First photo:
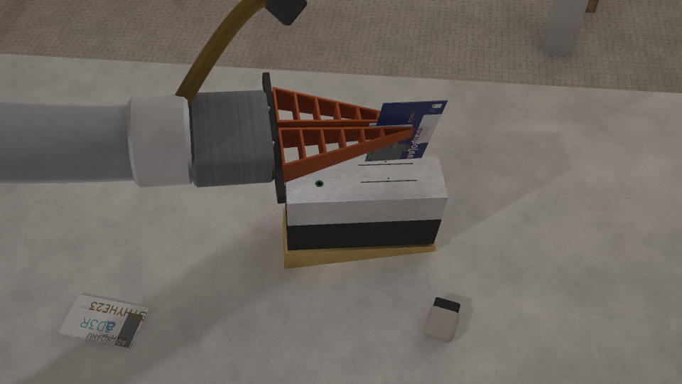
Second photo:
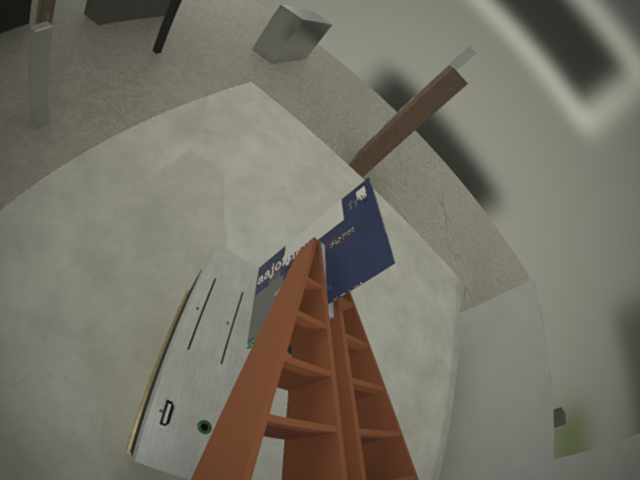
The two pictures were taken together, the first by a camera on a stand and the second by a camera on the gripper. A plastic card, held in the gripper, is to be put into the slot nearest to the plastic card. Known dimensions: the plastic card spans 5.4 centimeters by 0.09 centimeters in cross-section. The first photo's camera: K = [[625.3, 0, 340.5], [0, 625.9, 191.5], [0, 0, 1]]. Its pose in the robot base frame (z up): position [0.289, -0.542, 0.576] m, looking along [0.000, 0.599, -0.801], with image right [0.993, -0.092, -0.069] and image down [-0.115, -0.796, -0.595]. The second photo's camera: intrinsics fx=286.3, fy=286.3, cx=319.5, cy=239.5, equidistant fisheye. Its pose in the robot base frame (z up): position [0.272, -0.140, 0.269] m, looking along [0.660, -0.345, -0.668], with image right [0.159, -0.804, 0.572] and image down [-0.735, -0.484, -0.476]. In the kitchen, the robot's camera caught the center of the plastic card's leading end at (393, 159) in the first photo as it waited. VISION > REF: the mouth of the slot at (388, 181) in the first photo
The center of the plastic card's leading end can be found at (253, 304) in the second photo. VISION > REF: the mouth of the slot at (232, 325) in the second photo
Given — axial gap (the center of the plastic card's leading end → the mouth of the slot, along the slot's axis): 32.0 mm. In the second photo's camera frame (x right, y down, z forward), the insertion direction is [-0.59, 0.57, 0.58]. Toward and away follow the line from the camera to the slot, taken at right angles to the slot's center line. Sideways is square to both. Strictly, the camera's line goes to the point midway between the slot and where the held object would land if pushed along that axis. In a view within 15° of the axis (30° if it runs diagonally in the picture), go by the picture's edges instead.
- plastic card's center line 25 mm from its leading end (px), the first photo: (399, 144)
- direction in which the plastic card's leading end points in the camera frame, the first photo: [-0.14, 0.49, 0.86]
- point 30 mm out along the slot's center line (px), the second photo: (252, 306)
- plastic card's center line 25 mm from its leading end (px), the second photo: (281, 284)
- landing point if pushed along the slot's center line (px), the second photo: (232, 325)
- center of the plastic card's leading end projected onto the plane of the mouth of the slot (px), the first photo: (389, 181)
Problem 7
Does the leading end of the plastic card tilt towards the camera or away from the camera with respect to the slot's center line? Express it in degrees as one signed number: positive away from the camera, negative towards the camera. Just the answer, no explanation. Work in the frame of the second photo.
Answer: -7
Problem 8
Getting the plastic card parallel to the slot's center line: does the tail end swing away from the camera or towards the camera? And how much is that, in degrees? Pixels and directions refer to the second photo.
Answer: 7° towards
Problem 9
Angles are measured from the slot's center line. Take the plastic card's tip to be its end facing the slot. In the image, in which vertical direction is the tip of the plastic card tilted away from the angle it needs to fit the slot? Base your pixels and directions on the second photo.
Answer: Up
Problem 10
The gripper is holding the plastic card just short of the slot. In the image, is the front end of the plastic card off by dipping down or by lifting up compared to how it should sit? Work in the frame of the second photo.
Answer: up
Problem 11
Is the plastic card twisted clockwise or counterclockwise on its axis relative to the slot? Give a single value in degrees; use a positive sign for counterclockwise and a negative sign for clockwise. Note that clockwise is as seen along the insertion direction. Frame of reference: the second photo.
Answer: 5
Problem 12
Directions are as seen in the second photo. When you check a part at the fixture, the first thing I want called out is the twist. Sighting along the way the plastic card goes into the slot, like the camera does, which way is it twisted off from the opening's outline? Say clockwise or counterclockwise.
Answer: counterclockwise
